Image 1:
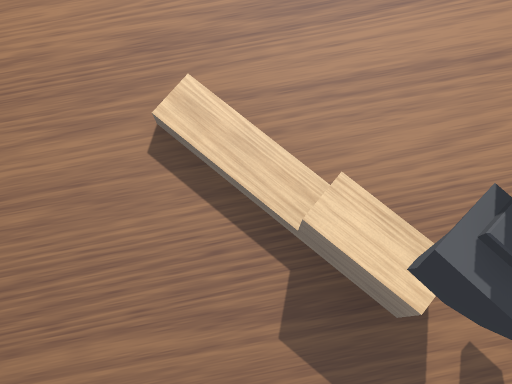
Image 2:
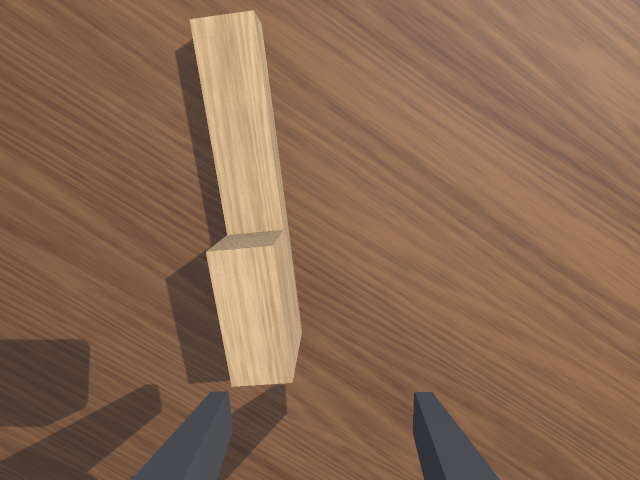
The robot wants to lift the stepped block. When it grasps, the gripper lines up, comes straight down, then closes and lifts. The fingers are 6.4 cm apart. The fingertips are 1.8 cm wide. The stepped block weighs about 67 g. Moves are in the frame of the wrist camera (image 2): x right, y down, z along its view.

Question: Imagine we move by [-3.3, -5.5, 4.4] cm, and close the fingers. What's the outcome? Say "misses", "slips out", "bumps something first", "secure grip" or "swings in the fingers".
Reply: secure grip
